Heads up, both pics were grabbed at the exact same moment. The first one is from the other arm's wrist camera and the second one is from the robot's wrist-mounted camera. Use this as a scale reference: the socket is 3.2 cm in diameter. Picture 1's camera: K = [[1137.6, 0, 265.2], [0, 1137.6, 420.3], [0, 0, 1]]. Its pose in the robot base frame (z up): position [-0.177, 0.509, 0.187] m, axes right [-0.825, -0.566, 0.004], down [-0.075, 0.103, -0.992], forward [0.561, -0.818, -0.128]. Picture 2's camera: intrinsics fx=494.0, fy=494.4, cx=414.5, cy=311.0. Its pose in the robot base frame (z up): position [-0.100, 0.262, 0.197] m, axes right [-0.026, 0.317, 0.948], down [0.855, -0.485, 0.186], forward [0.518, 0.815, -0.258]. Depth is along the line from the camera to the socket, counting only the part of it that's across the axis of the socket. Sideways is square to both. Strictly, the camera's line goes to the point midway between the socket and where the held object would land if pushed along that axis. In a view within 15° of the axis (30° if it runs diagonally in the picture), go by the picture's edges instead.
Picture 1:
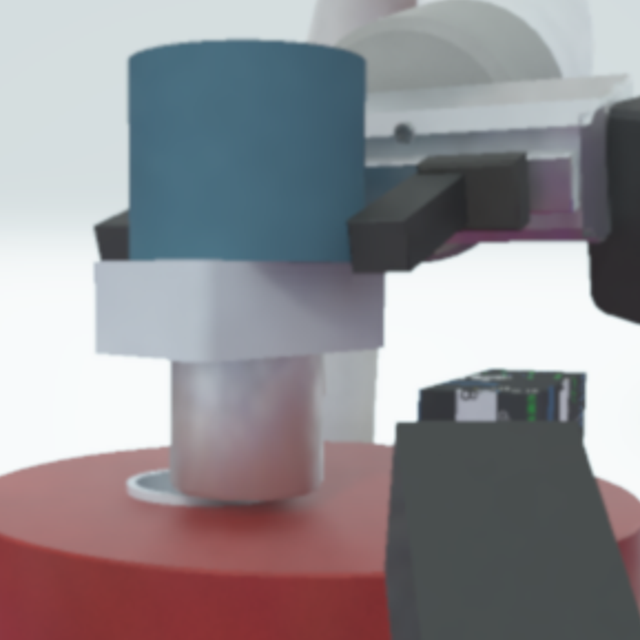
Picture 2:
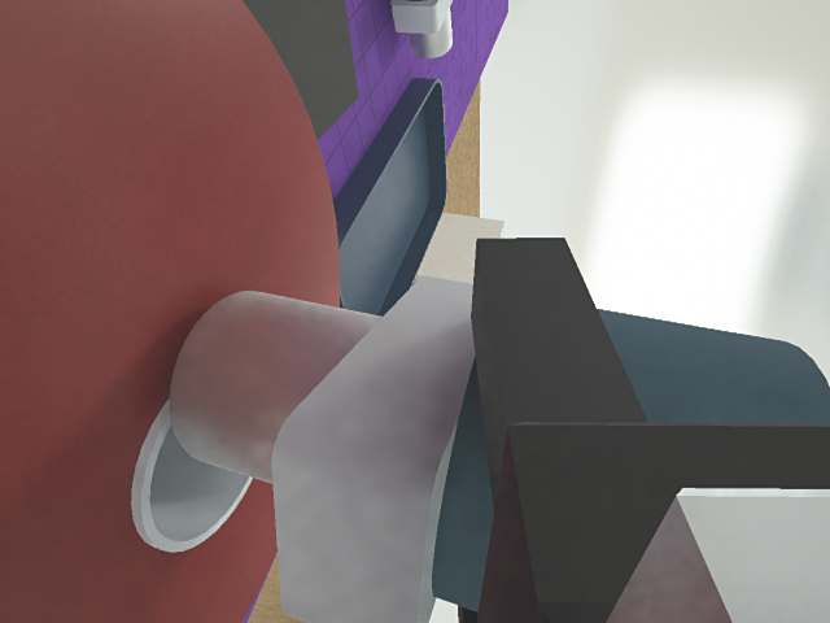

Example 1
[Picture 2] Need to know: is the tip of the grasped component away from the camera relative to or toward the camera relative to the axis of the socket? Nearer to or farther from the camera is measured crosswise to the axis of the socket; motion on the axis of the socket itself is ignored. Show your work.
Picture 2: tip at [230, 373], socket at [216, 452]
Picture 1: tip at [246, 486], socket at [208, 481]
Let g be the gap along the axis, d the offset away from picture 2's camera, and s the offset downward in picture 2
s ≈ -14.4 mm
In picture 2 it looks -3.2 mm out along the axis: 0.85 g + 0.52 d + 0.04 s = -3.2
In picture 1 it looks 7.9 mm across the axis (right is positive): -1.0 d - 0.05 s = 7.9
Solving: g = 1.3 mm, d = -7.2 mm
Final answer: Toward
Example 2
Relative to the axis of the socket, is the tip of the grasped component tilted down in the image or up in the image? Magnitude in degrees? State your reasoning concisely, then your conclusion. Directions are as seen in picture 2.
Tip at [230, 373]
30 mm back along its center line: [381, 411]
If it were straight, that would be at [381, 411]
The difference has a component of 0.0 px down in the image
At about 6.03 px/mm, that's 0.0 / 6.03 = 0.0 mm
Its back end leans asin(0.0 / 30) = 0° that way
Final answer: 0°
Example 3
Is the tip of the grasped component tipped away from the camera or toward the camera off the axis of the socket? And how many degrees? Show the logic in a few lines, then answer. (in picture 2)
If it were straight, the grasped component would be seen about 57° from end-on
It's seen about 57° from end-on
Its back end leans 57 - 57 = 0°
Final answer: 0°
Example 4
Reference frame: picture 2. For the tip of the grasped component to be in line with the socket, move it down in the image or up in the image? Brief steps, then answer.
Tip at [230, 373], socket at [216, 452]
Gap along the axis ≈ 1.4 mm
Pushed straight in, it lands at [224, 371]
Its miss has a component of 80.7 px up in the image
Scale that way ≈ 5.59 px/mm
Offset = 80.7 / 5.59 = 14.4 mm
Final answer: Down
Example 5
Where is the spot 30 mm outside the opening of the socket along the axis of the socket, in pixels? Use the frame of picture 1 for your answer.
[207, 344]
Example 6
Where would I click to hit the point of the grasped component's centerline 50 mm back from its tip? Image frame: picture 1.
[246, 242]
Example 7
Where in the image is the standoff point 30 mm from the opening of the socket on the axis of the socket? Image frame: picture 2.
[361, 497]
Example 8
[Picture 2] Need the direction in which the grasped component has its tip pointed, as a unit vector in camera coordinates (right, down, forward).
[-0.95, -0.19, 0.26]
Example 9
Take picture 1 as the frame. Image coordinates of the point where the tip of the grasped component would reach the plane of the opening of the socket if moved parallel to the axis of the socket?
[246, 493]
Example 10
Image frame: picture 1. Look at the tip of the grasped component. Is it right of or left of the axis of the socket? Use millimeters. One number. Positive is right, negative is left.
8.1
